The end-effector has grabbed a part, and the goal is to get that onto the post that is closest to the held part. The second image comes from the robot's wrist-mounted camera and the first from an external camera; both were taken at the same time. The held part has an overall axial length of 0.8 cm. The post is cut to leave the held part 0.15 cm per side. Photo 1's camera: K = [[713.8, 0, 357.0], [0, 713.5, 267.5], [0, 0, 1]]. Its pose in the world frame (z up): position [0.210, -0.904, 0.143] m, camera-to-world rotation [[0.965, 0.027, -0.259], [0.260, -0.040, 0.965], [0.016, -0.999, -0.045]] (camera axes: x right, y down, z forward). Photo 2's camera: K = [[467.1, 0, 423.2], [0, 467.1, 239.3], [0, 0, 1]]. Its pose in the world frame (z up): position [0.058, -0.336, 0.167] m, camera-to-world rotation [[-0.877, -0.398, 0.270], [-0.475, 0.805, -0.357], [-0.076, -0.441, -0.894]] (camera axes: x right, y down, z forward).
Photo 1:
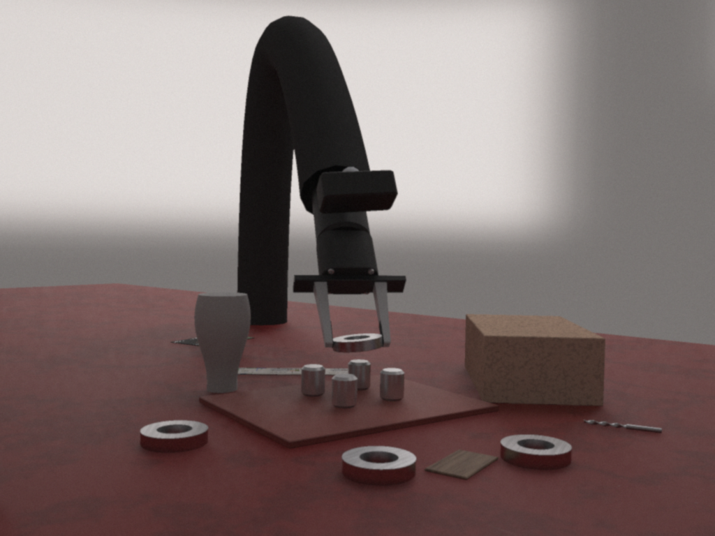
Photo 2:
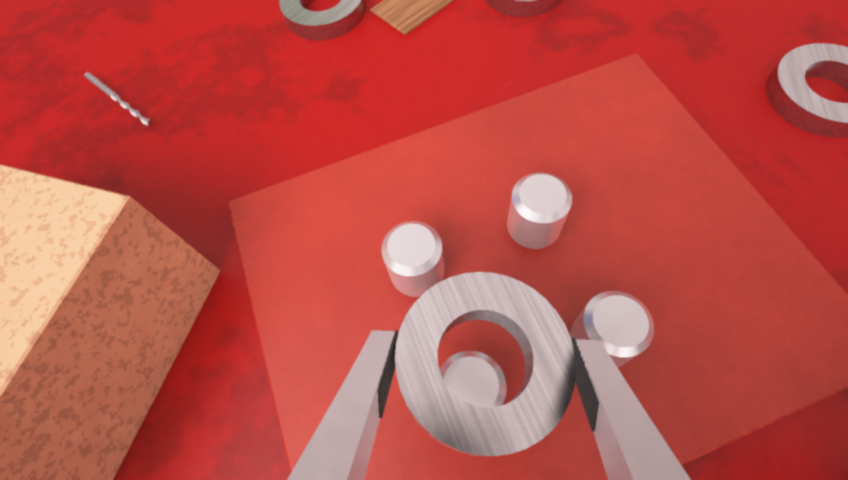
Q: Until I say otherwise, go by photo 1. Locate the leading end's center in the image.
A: (357, 348)
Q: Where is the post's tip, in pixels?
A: (359, 361)
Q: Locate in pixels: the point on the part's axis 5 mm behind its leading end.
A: (357, 341)
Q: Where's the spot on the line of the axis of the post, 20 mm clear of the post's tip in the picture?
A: (359, 336)
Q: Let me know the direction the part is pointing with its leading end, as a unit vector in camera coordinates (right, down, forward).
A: [0.08, 1.00, 0.04]
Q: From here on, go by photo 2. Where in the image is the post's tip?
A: (470, 384)
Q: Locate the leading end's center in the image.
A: (480, 363)
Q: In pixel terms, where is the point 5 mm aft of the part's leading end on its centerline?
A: (483, 359)
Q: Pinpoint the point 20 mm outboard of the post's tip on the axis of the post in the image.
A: (472, 369)
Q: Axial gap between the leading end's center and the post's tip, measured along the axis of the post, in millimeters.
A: 11.0 mm
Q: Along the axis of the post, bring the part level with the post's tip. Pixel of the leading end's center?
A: (479, 372)
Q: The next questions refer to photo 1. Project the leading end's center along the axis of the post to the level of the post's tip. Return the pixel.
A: (357, 361)
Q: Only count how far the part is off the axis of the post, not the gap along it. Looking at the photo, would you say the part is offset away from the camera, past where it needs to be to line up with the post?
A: No
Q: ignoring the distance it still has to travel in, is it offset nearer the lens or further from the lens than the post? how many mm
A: nearer the lens, 3.5 mm
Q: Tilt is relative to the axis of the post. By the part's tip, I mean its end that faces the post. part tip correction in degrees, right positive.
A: -5.8
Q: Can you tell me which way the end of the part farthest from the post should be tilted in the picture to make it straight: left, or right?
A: Right
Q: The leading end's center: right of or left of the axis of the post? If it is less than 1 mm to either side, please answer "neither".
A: left
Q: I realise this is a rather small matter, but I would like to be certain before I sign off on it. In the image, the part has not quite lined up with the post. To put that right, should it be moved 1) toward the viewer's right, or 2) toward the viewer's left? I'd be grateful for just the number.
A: 1
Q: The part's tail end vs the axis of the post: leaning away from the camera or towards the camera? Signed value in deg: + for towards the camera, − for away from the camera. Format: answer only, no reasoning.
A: 0.0
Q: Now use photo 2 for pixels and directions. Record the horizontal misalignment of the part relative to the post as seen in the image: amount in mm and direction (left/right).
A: 2.2 mm right
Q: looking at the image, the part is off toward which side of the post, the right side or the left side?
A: the right side
